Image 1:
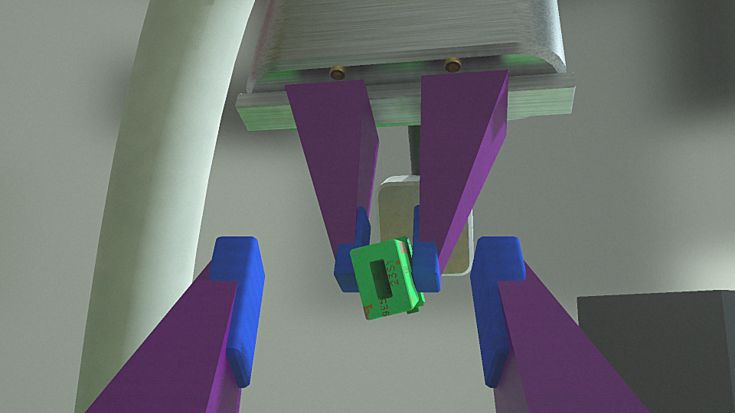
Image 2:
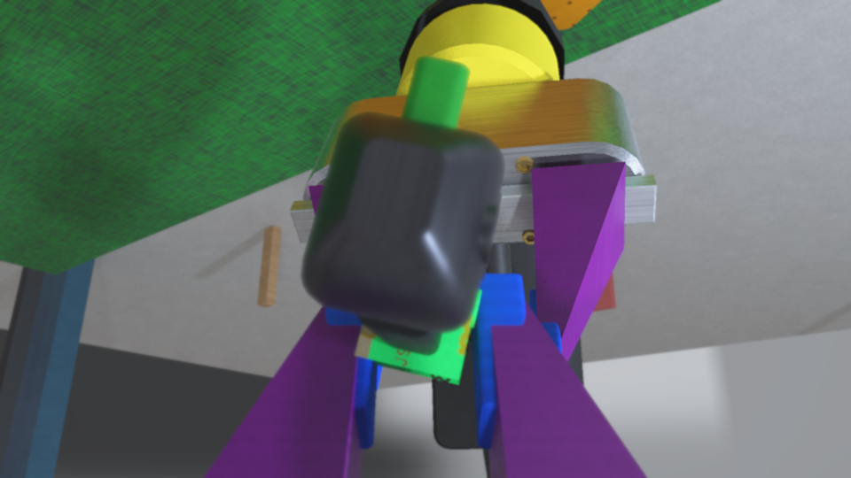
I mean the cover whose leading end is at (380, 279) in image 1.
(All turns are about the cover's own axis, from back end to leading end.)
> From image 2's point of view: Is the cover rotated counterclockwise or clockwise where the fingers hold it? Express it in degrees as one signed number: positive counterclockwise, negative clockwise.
-13

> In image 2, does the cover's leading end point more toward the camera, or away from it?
Away

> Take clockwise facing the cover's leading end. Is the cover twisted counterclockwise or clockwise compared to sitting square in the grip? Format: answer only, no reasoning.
Counterclockwise

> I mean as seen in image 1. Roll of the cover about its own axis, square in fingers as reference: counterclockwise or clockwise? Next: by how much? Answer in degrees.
Counterclockwise, 13°
